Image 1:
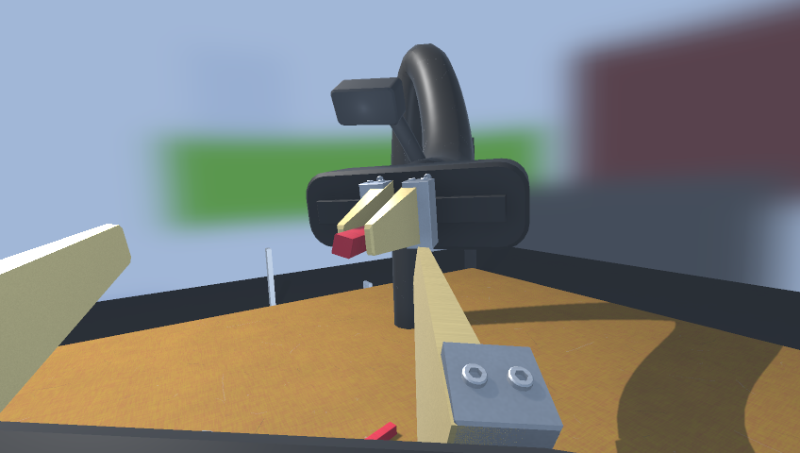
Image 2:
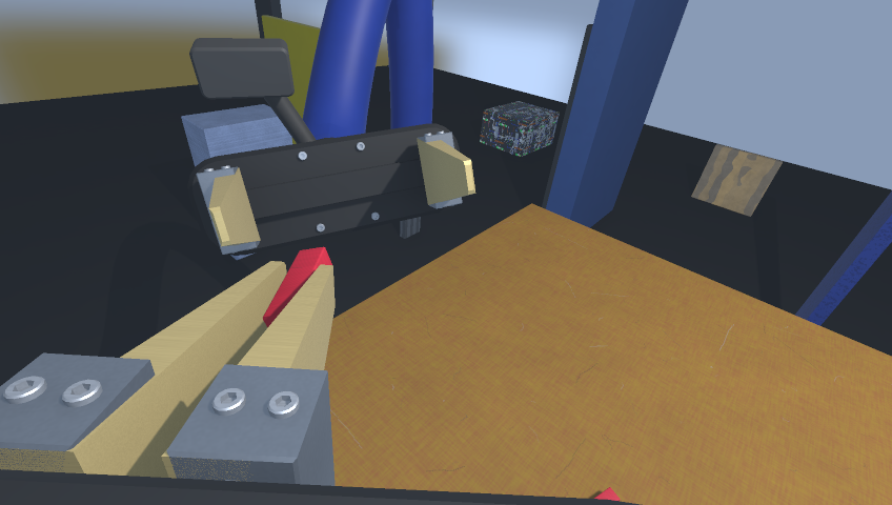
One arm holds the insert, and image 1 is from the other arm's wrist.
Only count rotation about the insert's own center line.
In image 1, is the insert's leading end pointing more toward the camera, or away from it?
Toward
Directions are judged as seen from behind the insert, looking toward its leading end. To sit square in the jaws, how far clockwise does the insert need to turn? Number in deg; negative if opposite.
15
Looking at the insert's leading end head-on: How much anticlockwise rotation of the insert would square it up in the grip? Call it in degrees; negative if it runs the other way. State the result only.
15
